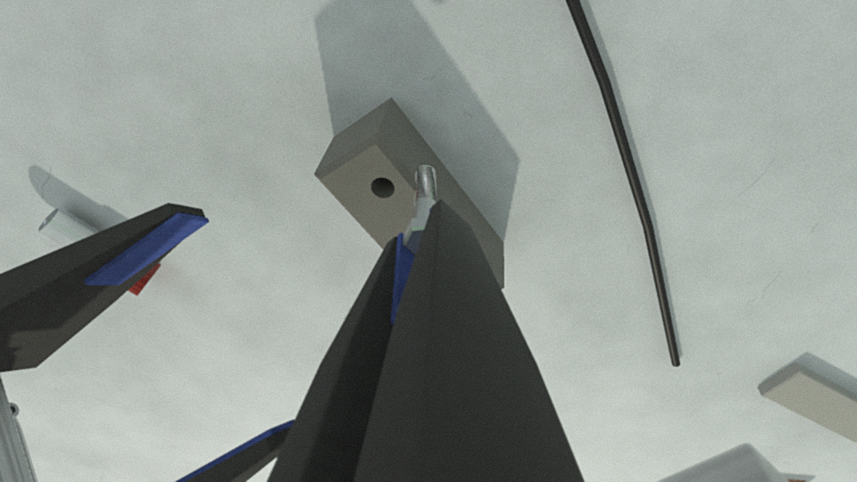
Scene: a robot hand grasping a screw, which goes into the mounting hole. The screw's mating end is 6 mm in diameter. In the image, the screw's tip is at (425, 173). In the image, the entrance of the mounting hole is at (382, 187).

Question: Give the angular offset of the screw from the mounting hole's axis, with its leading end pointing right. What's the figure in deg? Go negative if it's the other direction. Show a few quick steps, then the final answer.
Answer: Leading end at (425, 173)
20 mm back along its center line: (425, 209)
If it were straight, that would be at (417, 211)
The difference has a component of 6.8 px right
At about 3.78 px/mm, that's 6.8 / 3.78 = 1.8 mm
Its back end leans asin(1.8 / 20) = 5° that way, so its leading end points left
Answer: -5
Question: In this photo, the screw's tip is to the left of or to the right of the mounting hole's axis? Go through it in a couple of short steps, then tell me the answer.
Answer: Leading end at (425, 173), mounting hole at (382, 187)
Gap along the axis ≈ 0.4 mm
Pushed straight in, it lands at (425, 172)
Its miss has a component of 37.7 px right
Scale that way ≈ 3.36 px/mm
Offset = 37.7 / 3.36 = 11.2 mm
Answer: Right
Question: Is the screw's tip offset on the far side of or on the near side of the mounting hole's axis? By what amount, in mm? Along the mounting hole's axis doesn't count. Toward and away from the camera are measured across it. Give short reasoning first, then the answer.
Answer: Leading end at (425, 173), mounting hole at (382, 187)
Gap along the axis ≈ 0.4 mm
Pushed straight in, it lands at (425, 172)
Its miss has a component of 26.3 px to the near side
Scale that way ≈ 2.86 px/mm
Offset = 26.3 / 2.86 = 9.2 mm
Answer: 9.2 mm to the near side
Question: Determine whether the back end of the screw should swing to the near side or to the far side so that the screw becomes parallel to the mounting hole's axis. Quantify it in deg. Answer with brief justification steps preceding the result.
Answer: Leading end at (425, 173)
20 mm back along its center line: (425, 209)
If it were straight, that would be at (417, 211)
The difference has a component of 3.0 px to the near side
At about 3.13 px/mm, that's 3.0 / 3.13 = 1.0 mm
Its back end leans asin(1.0 / 20) = 3° that way, so its leading end points to the far side
Answer: 3° to the far side
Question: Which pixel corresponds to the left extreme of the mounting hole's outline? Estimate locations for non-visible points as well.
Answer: (370, 184)
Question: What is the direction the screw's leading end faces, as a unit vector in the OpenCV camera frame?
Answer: [0.00, -0.58, 0.81]
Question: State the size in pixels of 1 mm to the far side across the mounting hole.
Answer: 2.8
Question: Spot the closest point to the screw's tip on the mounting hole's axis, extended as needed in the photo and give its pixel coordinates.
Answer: (382, 188)
